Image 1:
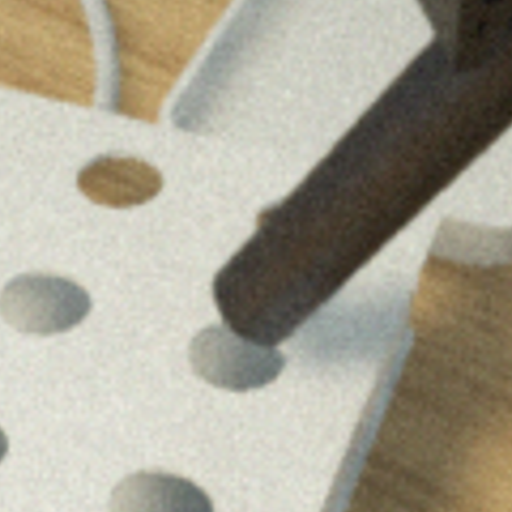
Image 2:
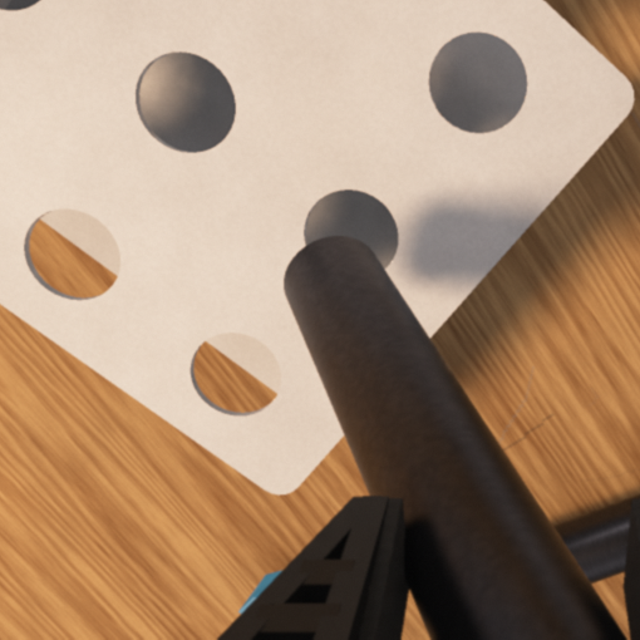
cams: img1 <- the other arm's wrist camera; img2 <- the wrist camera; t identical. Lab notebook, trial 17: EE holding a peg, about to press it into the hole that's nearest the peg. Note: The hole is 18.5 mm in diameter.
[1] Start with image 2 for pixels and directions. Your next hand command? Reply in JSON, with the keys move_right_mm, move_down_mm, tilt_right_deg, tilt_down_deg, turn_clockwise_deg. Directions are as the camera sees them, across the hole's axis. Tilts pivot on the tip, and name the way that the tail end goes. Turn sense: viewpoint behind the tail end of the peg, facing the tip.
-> {"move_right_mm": 0.9, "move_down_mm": -3.8, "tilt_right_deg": -26, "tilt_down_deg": -15, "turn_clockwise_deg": 0}
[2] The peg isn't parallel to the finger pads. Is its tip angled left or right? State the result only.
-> Left
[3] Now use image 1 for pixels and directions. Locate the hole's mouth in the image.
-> (236, 355)
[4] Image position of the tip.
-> (246, 311)
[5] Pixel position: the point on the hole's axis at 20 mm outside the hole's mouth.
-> (245, 271)
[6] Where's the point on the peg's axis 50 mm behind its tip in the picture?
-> (442, 113)
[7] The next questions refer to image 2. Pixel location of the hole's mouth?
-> (351, 236)
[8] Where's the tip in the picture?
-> (330, 274)
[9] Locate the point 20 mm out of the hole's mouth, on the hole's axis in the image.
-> (326, 261)
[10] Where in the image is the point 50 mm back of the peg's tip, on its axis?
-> (426, 453)
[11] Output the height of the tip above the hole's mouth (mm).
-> 14.4 mm
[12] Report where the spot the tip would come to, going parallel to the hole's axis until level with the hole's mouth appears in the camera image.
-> (347, 254)
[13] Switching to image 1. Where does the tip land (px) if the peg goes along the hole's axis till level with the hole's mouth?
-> (239, 370)
